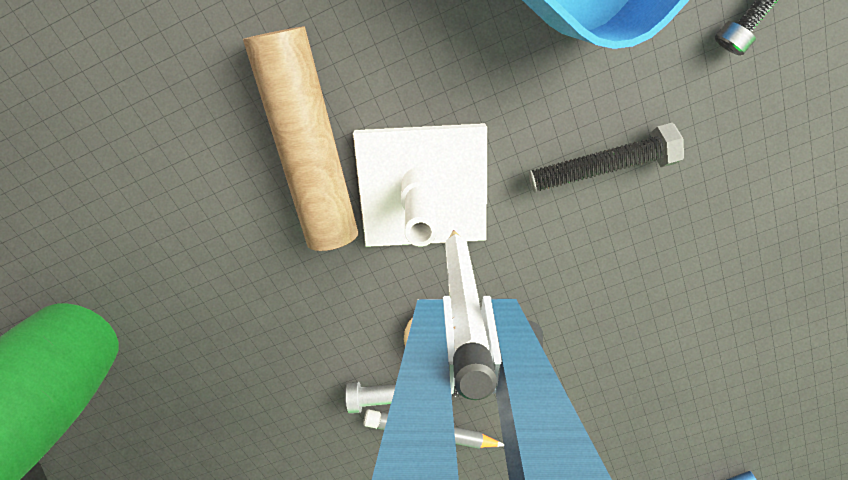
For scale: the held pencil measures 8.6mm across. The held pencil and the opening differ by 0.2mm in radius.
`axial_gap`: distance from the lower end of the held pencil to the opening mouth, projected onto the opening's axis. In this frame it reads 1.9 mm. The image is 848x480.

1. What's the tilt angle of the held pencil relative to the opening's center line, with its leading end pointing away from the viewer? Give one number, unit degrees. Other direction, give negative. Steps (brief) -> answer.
Leading end at (453, 230)
50 mm back along its center line: (460, 276)
If it were straight, that would be at (465, 297)
The difference has a component of 20.3 px toward the viewer
At about 2.72 px/mm, that's 20.3 / 2.72 = 7.5 mm
Its back end leans asin(7.5 / 50) = 9° that way, so its leading end points away from the viewer
So: 9
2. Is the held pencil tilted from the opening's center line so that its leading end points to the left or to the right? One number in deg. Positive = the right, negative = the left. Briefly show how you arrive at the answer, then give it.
Leading end at (453, 230)
50 mm back along its center line: (460, 276)
If it were straight, that would be at (465, 297)
The difference has a component of 3.1 px to the left
At about 3.19 px/mm, that's 3.1 / 3.19 = 1.0 mm
Its back end leans asin(1.0 / 50) = 1° that way, so its leading end points to the right
So: 1
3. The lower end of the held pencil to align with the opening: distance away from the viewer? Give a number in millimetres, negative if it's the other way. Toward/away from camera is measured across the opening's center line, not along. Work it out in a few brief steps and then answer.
Leading end at (453, 230), opening at (420, 232)
Gap along the axis ≈ 1.9 mm
Pushed straight in, it lands at (453, 228)
Its miss has a component of 0.2 px toward the viewer
Scale that way ≈ 2.23 px/mm
Offset = 0.2 / 2.23 = 0.1 mm
So: 0.1
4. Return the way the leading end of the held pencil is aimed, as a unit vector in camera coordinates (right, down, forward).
[0.01, -0.31, 0.95]
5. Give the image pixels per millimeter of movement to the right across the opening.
2.5
